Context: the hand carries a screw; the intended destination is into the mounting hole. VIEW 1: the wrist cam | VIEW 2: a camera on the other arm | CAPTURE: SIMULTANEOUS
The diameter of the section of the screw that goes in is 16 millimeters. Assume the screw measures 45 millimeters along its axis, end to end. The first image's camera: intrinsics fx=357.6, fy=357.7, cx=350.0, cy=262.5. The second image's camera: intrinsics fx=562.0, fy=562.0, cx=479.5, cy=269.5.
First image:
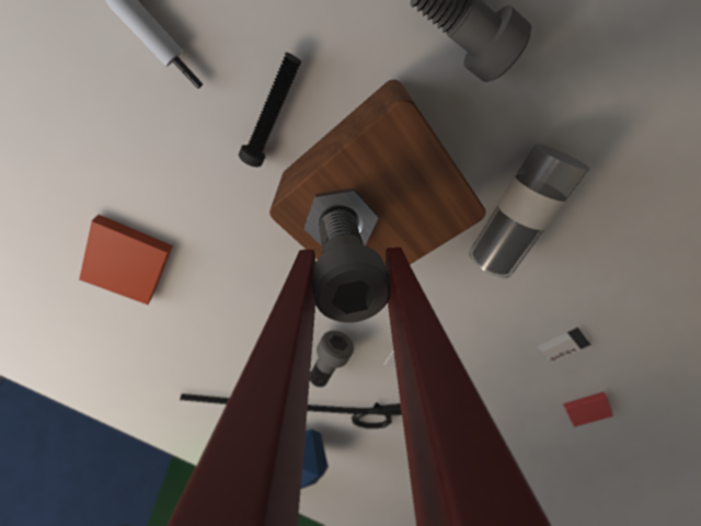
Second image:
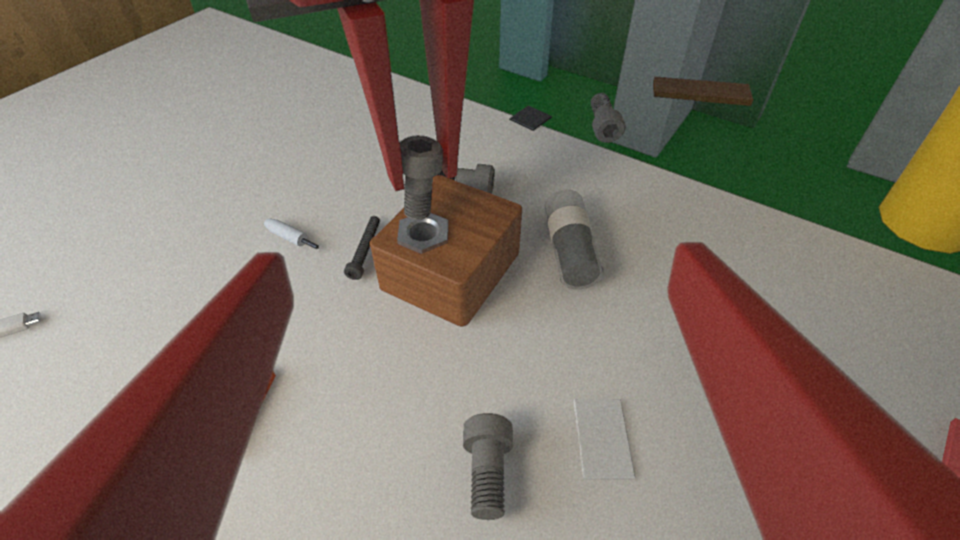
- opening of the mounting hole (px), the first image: x=340, y=223
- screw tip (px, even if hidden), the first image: x=338, y=226
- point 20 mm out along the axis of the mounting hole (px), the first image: x=340, y=249
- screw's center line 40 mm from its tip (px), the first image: x=351, y=288
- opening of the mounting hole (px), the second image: x=422, y=229
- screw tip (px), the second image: x=417, y=212
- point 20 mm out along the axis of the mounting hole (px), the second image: x=420, y=204
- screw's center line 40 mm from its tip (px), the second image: x=419, y=153
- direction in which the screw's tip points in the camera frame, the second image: [-0.11, 0.71, 0.70]
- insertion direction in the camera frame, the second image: [0.00, 0.67, 0.74]
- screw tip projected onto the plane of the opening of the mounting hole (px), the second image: x=419, y=224
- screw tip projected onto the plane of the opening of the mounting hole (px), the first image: x=338, y=214
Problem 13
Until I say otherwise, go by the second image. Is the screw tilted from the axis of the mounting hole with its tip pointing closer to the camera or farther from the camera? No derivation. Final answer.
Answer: closer
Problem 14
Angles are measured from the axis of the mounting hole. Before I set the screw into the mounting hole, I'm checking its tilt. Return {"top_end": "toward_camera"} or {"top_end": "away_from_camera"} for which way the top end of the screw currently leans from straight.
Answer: {"top_end": "away_from_camera"}
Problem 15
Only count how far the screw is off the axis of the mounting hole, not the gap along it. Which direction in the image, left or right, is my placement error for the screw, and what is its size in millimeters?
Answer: Left, 2.0 mm
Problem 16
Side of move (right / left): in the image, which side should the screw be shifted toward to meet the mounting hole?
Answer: Right
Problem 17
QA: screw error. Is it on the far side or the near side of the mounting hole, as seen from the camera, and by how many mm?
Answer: Far side, 4.5 mm
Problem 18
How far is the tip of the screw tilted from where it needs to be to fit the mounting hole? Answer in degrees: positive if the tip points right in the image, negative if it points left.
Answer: -6.8°
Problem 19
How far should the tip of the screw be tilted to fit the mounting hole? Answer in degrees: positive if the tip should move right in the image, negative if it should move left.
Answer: +6.8°
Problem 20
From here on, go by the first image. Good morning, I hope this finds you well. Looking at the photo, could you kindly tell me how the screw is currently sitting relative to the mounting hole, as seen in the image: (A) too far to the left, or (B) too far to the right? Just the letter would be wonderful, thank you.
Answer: A
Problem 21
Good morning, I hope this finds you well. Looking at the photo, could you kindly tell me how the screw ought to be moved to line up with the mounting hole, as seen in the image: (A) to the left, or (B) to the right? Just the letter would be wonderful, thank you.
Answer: B
